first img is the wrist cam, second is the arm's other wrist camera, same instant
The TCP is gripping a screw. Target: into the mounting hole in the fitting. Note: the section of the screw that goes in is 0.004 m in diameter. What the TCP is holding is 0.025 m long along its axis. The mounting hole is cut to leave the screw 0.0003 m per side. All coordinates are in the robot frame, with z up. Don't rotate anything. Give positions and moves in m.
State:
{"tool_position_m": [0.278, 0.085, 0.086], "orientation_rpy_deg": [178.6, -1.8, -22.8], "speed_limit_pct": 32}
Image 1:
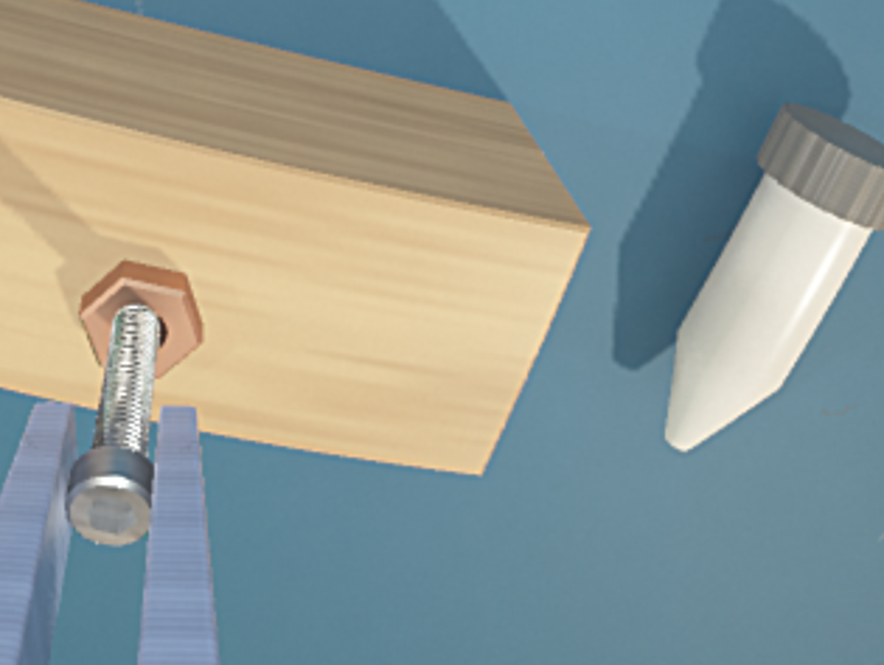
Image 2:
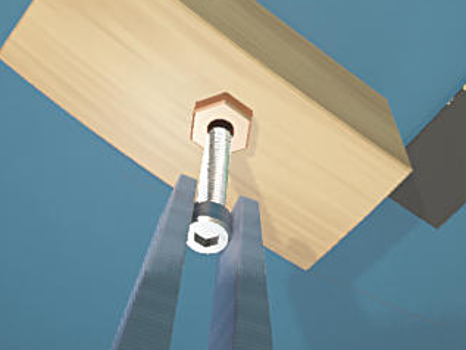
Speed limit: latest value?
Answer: 32%

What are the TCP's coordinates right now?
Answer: [0.278, 0.085, 0.086]

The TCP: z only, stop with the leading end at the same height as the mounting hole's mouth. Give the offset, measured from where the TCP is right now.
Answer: [0.000, 0.000, 0.000]
